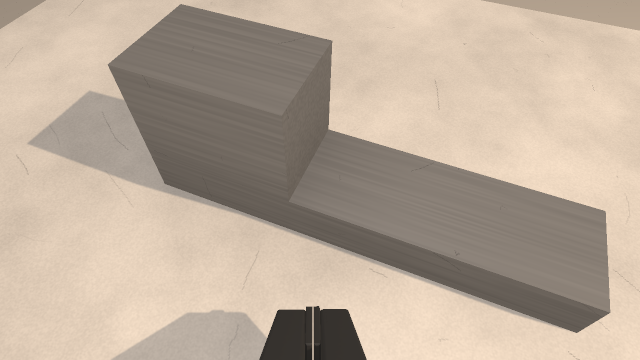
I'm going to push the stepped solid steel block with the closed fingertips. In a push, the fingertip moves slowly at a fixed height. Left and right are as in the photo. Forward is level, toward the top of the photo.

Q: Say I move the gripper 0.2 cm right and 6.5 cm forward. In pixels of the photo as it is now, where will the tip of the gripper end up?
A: (321, 134)

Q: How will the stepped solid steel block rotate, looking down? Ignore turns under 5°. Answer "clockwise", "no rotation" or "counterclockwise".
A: no rotation

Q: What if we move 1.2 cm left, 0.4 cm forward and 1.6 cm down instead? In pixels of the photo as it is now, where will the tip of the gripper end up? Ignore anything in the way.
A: (269, 329)

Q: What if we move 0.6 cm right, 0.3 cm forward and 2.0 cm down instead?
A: (332, 338)

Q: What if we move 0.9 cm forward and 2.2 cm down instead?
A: (313, 319)
